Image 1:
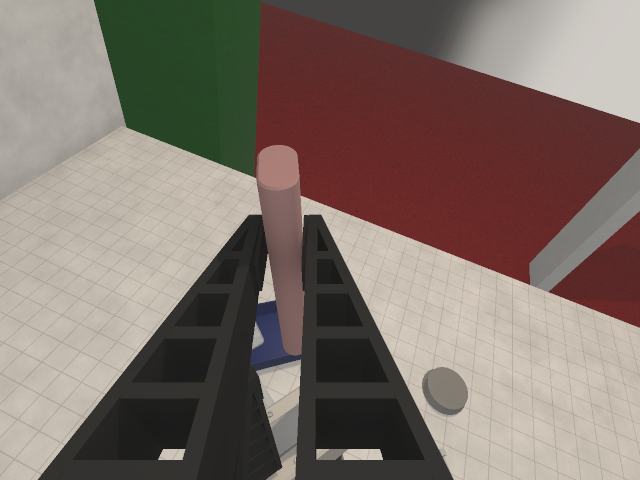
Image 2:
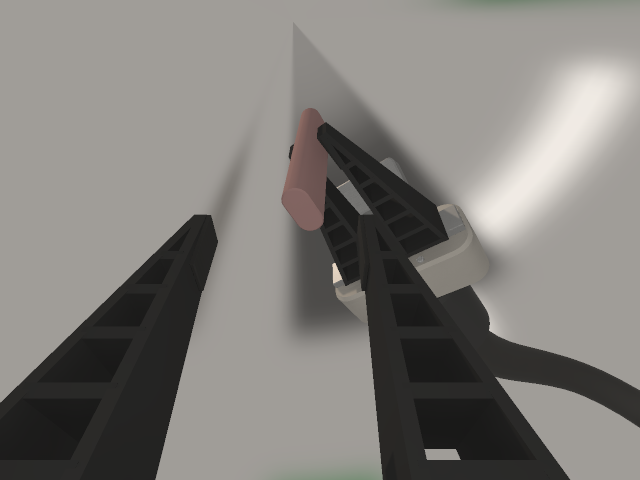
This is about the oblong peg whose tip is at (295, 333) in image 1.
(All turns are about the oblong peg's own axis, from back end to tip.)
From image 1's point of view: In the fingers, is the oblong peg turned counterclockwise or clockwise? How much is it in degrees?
Counterclockwise, 6°
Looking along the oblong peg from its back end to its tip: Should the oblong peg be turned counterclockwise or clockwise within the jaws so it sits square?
Clockwise
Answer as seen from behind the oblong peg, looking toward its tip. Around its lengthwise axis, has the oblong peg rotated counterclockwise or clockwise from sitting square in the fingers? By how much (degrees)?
Counterclockwise, 6°
